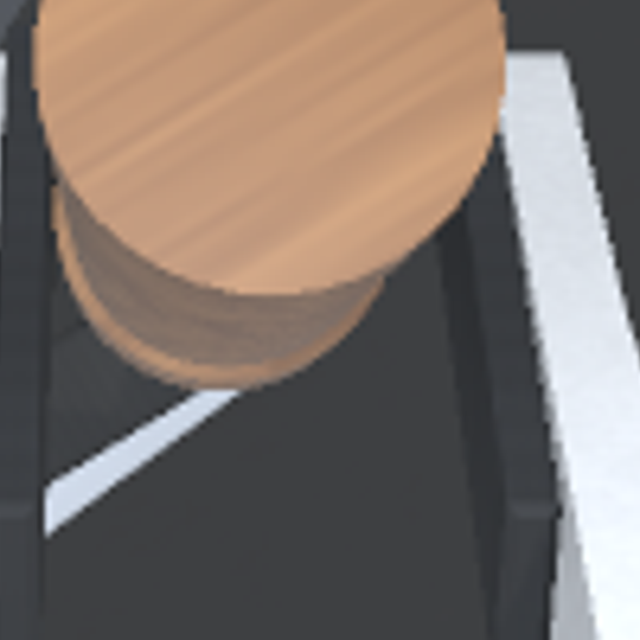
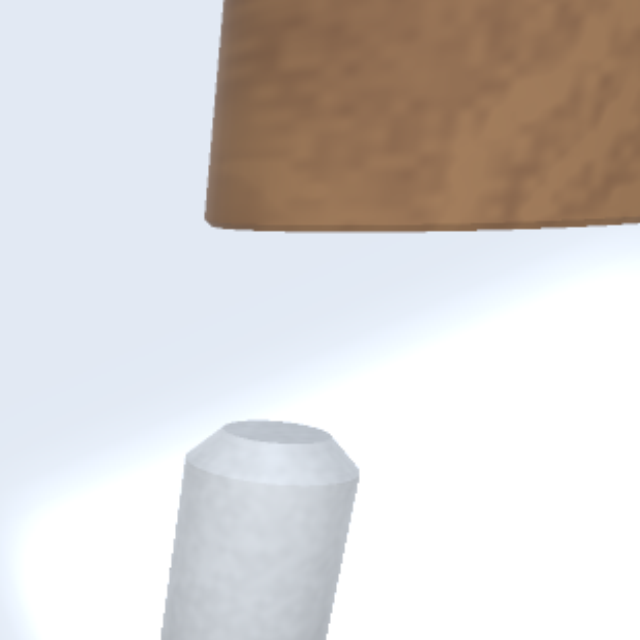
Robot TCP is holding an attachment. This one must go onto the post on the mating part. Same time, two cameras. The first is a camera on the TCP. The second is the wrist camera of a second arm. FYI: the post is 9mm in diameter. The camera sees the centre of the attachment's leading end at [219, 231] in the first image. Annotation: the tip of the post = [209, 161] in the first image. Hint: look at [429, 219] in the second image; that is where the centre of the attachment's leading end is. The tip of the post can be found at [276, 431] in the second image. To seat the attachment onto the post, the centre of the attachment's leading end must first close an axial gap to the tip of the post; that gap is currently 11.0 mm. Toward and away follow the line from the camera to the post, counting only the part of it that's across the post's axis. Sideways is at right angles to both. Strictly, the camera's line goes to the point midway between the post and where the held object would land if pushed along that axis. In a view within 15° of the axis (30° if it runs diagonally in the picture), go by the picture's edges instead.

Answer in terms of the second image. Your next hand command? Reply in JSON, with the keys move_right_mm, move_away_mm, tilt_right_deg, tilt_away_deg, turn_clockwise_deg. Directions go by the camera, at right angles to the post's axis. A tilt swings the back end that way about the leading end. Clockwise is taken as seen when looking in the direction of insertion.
{"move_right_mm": -5.2, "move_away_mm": 0.2, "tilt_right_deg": 3, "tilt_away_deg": 0, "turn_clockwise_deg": 0}
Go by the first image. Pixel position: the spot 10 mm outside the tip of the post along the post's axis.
[213, 152]
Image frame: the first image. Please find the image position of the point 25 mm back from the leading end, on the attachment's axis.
[230, 196]
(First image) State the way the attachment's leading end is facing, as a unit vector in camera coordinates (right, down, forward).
[0.00, 0.15, 0.99]
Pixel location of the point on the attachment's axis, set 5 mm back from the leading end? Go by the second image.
[448, 105]
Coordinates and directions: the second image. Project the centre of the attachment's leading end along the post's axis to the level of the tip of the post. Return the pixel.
[382, 442]
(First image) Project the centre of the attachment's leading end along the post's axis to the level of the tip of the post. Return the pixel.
[215, 237]
